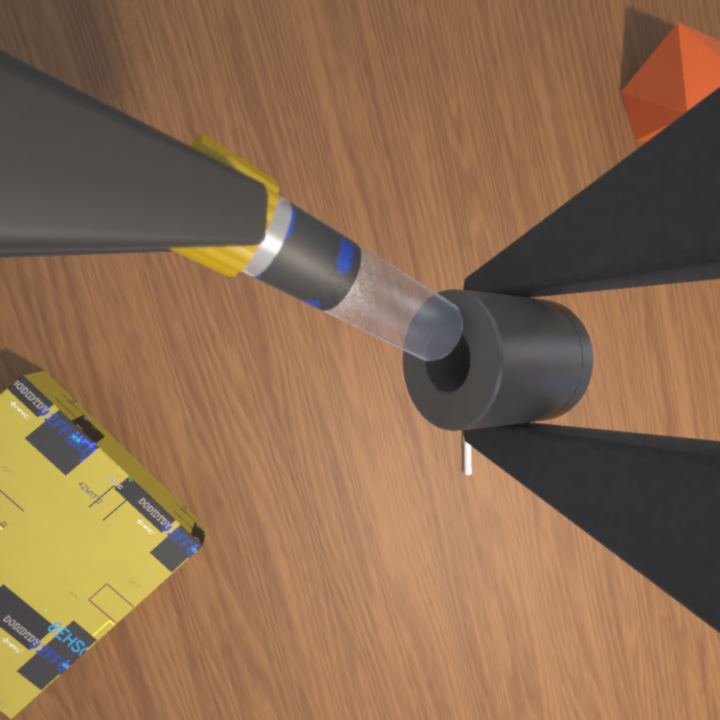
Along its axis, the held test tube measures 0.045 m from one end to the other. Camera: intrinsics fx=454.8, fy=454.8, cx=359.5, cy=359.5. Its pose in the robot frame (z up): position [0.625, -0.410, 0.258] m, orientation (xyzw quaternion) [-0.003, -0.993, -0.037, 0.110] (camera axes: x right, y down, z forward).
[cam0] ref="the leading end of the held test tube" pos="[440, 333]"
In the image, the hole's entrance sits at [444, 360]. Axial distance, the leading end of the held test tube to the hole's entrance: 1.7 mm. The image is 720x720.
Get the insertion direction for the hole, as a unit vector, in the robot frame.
[-0.94, 0.04, -0.34]

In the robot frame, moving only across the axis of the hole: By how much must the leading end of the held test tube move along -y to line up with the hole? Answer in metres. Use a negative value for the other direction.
-0.0045

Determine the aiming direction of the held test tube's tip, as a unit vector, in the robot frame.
[-0.86, 0.37, -0.35]

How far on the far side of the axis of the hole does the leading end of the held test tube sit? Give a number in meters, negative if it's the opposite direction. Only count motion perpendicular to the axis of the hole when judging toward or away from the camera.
-0.0006

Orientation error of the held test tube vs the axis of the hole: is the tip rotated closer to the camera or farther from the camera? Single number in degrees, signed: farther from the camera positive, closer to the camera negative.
3

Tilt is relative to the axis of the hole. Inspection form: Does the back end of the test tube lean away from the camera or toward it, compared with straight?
The back end leans 3° toward the camera.

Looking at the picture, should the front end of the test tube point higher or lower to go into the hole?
higher
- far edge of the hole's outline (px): [423, 358]
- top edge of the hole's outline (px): [445, 327]
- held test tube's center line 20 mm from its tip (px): [348, 282]
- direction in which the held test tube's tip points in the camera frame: [0.76, 0.33, 0.56]
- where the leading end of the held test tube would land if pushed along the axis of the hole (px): [448, 333]
